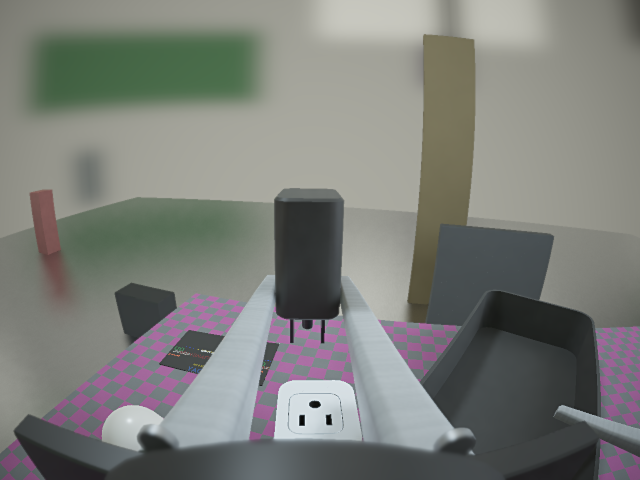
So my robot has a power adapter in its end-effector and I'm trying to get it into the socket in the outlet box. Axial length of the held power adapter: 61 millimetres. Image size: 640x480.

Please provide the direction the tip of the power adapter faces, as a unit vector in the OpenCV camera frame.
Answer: [-0.02, 0.97, 0.23]
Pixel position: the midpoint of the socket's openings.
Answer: [315, 412]
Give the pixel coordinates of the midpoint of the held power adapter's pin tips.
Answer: [307, 333]
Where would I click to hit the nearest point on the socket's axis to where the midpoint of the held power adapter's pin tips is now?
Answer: [317, 344]
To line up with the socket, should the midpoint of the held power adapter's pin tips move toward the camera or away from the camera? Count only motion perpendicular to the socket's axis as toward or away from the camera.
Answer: toward
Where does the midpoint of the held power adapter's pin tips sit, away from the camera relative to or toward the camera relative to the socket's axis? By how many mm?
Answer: 7.6 mm away
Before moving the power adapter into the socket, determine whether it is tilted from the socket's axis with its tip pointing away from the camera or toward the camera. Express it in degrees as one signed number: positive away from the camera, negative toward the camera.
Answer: -2.3
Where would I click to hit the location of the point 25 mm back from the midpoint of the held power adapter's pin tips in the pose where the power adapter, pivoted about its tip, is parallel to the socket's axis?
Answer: [308, 282]
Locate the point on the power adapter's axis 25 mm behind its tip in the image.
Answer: [308, 281]
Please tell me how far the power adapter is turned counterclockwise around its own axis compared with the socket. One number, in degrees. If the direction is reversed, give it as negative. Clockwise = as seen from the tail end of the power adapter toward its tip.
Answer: -0.8
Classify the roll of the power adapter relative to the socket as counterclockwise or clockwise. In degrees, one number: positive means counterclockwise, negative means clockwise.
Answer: -0.8
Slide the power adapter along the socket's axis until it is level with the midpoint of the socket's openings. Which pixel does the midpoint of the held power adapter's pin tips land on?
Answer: [306, 401]
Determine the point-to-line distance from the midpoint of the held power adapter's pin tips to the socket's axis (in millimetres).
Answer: 8.8
